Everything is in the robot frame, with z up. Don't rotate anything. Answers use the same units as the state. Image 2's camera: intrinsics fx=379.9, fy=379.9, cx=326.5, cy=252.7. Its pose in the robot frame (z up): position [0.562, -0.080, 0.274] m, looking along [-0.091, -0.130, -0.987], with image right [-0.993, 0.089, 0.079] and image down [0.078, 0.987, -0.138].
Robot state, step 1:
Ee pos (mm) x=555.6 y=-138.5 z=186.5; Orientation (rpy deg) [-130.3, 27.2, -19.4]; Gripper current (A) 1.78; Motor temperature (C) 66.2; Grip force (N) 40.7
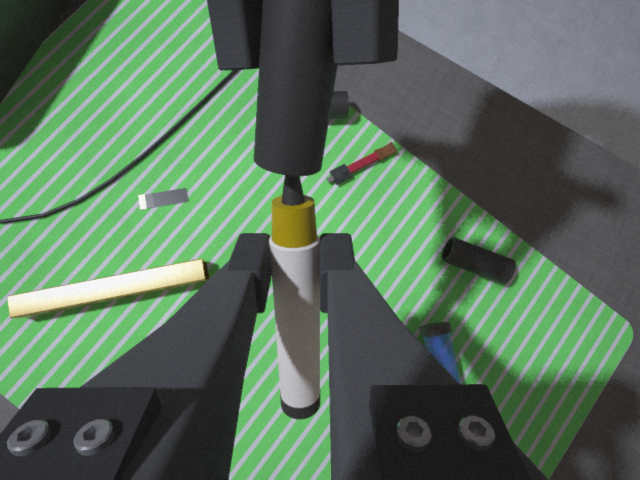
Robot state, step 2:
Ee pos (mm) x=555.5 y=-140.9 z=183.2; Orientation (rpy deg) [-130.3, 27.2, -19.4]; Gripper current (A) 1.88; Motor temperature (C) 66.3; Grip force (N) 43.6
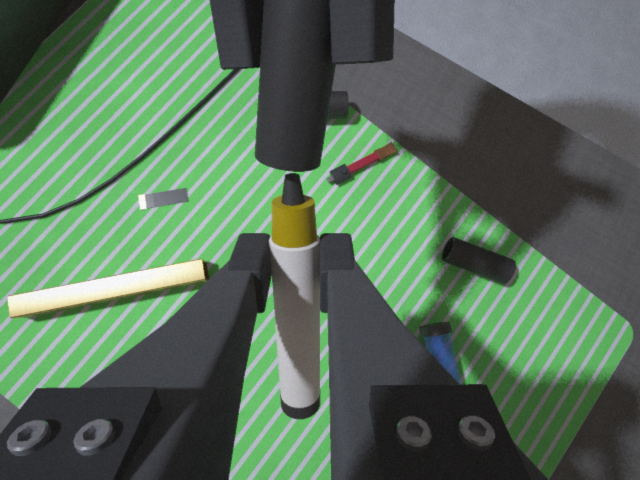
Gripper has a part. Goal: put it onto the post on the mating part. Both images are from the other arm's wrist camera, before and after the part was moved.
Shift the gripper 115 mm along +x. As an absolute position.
x=670.5 y=-140.9 z=183.2

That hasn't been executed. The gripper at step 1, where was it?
x=555.6 y=-138.5 z=186.5

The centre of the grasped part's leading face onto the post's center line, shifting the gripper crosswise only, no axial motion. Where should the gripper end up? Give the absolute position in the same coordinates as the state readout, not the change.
x=554.4 y=-139.8 z=184.6
